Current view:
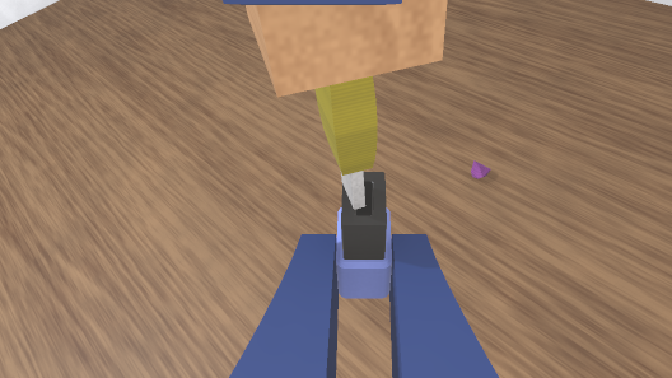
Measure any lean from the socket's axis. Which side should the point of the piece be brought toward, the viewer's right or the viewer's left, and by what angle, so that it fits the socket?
The viewer's left, 3°
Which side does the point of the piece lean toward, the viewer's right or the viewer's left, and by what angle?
The viewer's right, 3°
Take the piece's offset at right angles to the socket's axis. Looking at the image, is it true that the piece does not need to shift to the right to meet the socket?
No
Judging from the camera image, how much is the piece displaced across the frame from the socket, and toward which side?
2.0 mm toward the left
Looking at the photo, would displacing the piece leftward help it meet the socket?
No
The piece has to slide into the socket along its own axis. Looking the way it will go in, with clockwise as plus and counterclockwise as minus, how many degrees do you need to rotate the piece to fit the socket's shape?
+18°
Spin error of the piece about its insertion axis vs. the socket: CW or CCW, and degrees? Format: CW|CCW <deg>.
CCW 18
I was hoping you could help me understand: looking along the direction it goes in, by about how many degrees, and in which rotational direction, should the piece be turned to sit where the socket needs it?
18° clockwise
